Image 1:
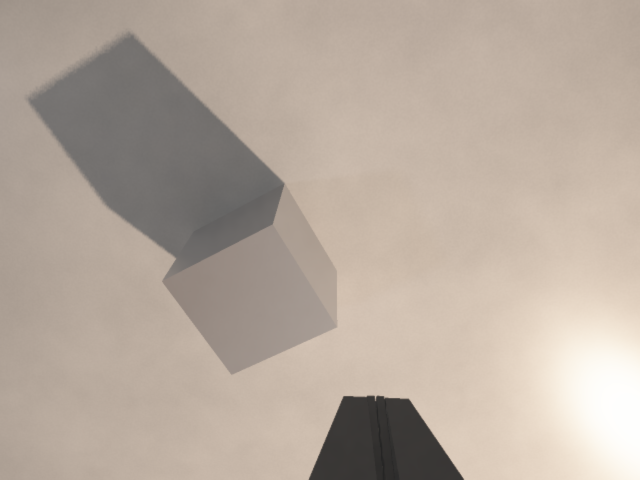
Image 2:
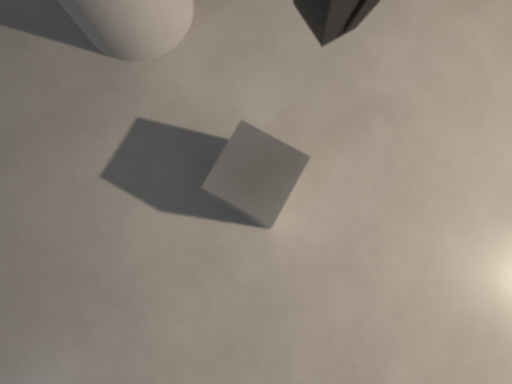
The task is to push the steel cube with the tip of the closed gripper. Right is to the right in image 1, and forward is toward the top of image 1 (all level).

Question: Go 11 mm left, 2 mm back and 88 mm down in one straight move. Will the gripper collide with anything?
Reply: Yes.
